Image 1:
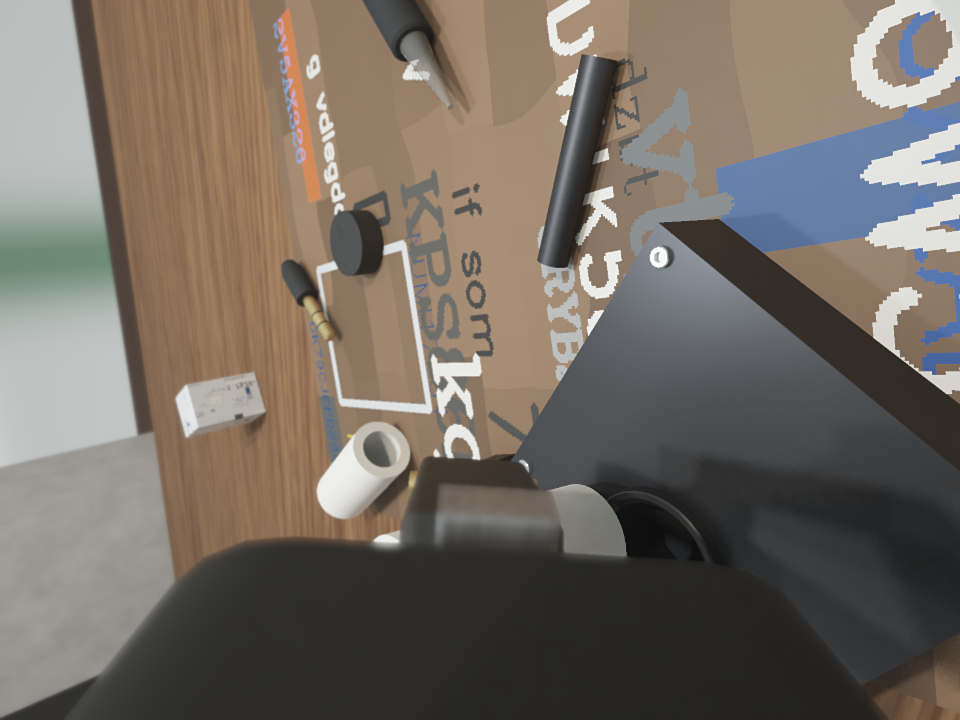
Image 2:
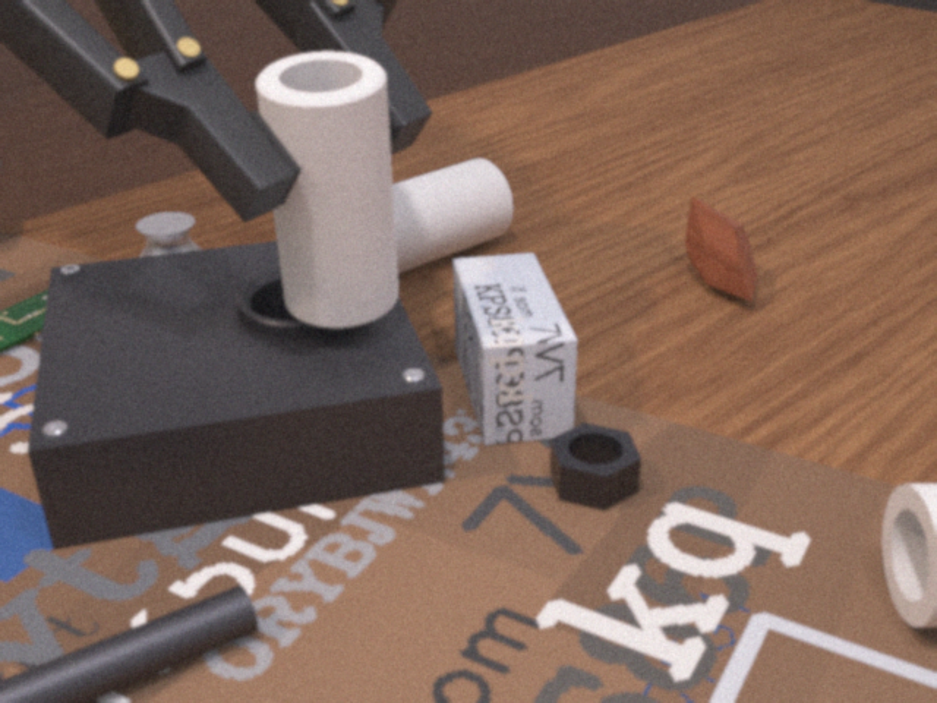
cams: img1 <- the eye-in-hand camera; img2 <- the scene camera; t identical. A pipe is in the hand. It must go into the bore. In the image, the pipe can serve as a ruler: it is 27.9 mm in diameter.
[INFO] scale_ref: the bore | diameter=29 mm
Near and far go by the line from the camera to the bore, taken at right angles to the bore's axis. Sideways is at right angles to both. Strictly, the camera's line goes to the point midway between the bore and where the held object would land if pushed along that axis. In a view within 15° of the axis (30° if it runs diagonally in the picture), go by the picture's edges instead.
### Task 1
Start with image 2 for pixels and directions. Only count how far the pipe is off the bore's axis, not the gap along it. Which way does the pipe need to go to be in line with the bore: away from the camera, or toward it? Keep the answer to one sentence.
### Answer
It needs to go away from the camera.

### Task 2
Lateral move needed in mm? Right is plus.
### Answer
-9.1 mm

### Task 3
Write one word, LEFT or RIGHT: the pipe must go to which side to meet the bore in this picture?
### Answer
LEFT

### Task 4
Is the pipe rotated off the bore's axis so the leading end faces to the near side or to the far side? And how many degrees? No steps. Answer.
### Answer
Far side, 7°

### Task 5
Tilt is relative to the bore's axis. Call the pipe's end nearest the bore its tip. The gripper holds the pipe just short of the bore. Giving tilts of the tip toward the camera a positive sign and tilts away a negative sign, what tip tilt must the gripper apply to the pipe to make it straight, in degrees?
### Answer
+7°

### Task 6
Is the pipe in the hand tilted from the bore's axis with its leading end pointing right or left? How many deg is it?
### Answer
Right, 1°

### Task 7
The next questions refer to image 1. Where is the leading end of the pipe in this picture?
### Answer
[584, 537]

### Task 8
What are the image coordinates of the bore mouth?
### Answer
[648, 561]

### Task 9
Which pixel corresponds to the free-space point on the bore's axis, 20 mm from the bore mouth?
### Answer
[598, 595]

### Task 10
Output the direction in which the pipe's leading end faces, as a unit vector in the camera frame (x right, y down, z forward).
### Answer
[0.80, -0.07, 0.59]

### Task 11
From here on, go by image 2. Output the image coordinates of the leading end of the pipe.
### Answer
[342, 294]

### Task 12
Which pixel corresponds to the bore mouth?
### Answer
[305, 291]

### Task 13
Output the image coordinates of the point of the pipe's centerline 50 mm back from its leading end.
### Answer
[323, 105]

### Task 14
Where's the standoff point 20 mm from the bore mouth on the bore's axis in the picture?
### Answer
[298, 220]

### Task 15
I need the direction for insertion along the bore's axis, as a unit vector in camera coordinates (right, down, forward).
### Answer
[0.01, 0.86, 0.51]

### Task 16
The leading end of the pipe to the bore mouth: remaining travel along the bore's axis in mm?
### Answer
5.3 mm

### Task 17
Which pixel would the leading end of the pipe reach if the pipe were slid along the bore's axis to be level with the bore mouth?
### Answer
[343, 313]

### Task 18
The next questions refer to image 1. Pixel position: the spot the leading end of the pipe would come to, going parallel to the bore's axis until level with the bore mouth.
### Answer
[597, 530]

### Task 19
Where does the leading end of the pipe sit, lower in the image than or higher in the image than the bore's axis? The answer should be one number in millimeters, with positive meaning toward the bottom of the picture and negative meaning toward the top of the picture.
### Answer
-13.0

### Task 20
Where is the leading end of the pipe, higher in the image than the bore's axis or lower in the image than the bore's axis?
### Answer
Higher
